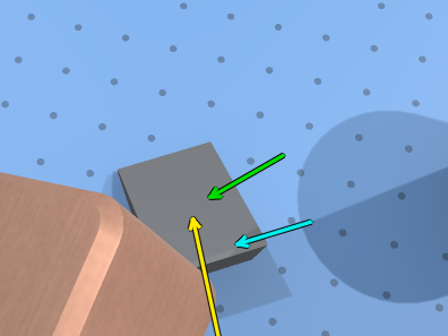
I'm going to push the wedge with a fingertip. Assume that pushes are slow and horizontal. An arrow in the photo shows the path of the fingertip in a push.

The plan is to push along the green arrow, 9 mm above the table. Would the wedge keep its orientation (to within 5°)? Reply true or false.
false
